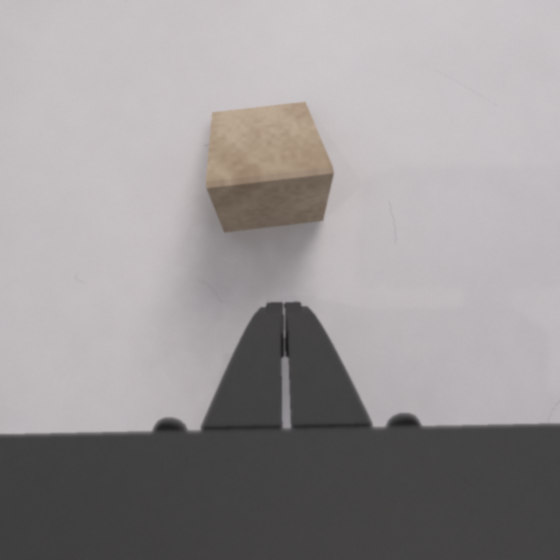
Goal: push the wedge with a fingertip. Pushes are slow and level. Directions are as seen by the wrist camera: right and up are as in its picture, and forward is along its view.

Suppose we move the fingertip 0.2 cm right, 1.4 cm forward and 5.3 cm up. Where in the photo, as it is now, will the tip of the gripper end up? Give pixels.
(289, 157)

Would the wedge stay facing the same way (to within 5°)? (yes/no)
no
